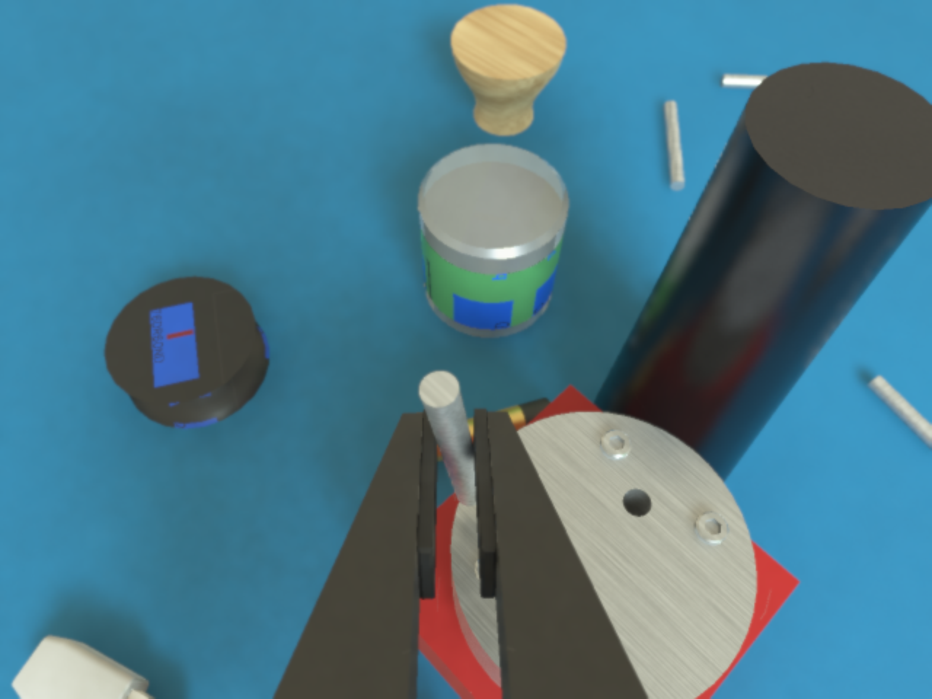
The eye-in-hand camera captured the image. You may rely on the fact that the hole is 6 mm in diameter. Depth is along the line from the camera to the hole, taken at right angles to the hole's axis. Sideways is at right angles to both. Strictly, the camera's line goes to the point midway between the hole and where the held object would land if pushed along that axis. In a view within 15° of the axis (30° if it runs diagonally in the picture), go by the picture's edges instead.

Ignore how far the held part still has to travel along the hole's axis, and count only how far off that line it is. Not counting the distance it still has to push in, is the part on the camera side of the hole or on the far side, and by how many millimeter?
On the camera side, 15.4 mm.

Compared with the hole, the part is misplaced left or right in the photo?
Left

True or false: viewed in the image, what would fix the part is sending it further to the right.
True

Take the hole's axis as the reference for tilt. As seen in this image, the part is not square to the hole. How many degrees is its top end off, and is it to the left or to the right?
5 degrees, to the left

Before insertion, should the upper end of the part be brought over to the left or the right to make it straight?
right

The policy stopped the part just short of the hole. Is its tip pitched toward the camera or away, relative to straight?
Its tip is pitched away from the camera.

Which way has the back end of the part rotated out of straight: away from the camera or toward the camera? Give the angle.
Toward the camera, 3°
